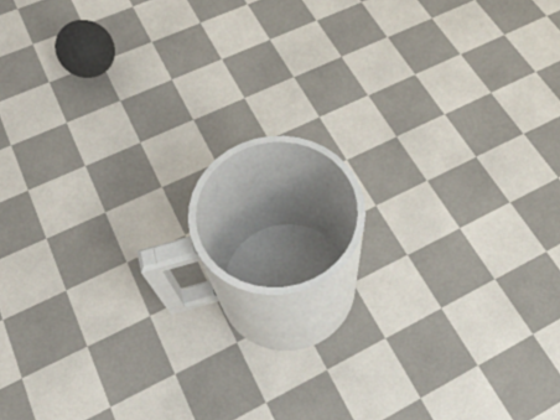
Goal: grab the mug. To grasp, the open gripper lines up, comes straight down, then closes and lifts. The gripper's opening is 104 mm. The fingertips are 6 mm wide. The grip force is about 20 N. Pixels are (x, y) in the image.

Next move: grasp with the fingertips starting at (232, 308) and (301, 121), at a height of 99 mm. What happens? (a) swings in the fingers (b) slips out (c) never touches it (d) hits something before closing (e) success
e
